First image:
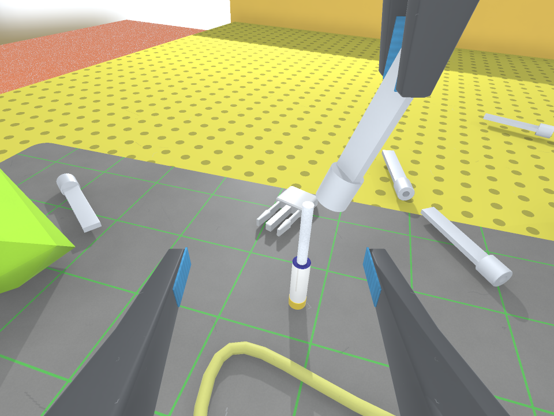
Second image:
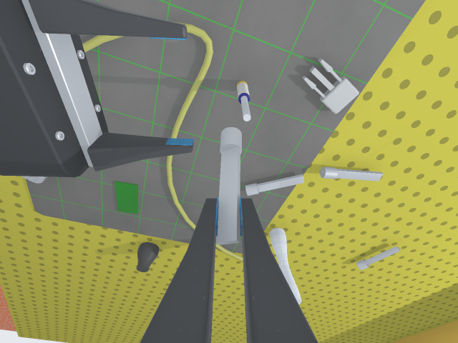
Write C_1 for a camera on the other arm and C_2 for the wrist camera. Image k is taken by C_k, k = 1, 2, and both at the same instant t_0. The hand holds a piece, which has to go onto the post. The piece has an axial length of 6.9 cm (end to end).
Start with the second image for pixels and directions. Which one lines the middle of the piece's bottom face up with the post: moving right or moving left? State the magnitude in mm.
Right, 11 mm

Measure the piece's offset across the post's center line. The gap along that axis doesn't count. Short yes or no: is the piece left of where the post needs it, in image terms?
Yes

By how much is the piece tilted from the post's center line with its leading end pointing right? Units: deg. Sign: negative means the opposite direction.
+4

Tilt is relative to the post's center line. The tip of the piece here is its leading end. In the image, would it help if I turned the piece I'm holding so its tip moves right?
No

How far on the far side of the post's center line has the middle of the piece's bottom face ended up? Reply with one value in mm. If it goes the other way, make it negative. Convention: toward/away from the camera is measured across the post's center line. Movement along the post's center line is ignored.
+6

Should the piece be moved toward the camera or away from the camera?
toward the camera

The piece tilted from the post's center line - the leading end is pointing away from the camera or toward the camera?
Toward

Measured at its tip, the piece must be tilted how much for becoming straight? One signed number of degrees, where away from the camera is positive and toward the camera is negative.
+18°
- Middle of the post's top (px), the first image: [308, 204]
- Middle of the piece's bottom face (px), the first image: [330, 200]
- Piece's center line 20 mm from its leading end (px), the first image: [355, 159]
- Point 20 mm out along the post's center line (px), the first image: [312, 164]
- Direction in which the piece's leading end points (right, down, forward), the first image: [-0.35, 0.73, 0.59]
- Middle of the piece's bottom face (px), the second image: [231, 134]
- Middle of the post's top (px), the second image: [247, 117]
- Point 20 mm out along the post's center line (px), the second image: [249, 132]
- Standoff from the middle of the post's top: 10 mm
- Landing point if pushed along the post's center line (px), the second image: [231, 127]
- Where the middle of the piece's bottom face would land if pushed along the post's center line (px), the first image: [327, 220]
